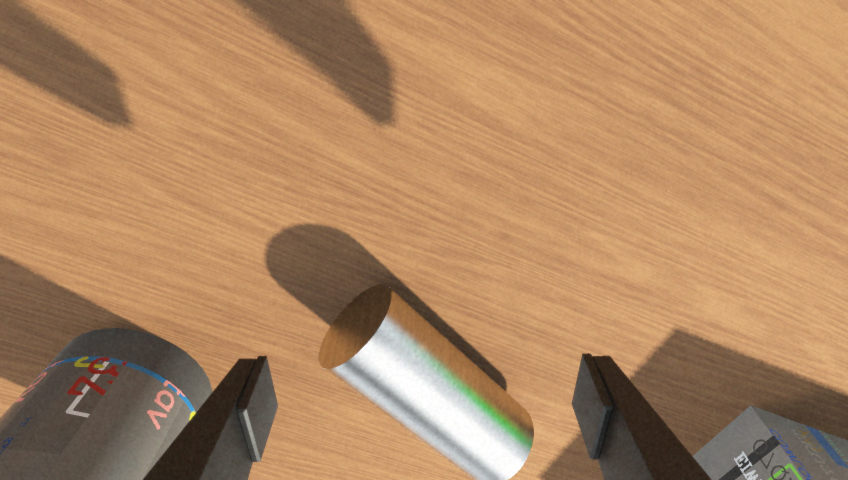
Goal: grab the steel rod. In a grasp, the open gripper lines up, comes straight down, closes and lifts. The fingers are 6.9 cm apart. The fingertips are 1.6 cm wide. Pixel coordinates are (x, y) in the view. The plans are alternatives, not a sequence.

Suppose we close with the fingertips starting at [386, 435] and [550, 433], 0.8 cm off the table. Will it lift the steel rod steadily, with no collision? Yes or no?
No

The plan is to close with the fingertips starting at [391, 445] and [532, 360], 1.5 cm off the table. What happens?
It's held firmly, and lifts cleanly.

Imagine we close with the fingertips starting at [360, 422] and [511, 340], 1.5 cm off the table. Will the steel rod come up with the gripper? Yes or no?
Yes

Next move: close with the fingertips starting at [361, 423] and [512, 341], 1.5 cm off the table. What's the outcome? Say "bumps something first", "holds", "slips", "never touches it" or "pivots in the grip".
holds

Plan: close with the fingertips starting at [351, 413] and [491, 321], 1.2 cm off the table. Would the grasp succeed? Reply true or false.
true
